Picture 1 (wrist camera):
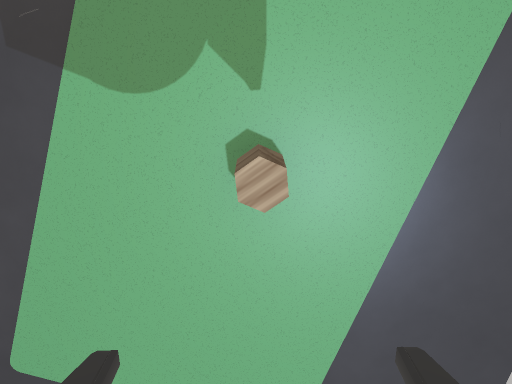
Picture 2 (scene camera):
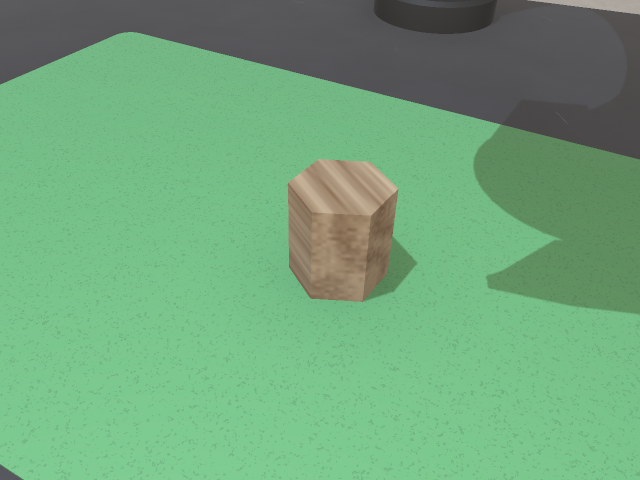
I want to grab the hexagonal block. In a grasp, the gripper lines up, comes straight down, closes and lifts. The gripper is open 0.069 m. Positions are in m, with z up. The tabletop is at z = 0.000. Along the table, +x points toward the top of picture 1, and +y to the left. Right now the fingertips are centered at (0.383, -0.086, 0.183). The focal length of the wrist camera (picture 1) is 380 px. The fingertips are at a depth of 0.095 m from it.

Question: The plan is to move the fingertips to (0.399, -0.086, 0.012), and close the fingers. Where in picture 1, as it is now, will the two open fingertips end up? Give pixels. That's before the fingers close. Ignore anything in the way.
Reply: (204, 150) and (308, 149)

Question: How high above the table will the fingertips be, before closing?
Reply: 0.012 m

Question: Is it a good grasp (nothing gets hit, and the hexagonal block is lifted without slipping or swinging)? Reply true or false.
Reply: false

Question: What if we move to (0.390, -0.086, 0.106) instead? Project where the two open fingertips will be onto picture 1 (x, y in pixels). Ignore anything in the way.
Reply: (177, 215) and (334, 214)

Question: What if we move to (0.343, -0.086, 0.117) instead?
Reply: (179, 323) and (333, 322)

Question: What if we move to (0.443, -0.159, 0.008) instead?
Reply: (316, 82) and (423, 81)

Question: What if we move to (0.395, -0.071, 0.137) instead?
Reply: (118, 236) and (312, 234)

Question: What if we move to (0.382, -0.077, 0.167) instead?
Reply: (105, 320) and (343, 318)

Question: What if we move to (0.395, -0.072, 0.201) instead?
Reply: (12, 375) and (365, 371)

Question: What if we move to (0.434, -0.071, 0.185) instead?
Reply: (17, 159) and (354, 156)
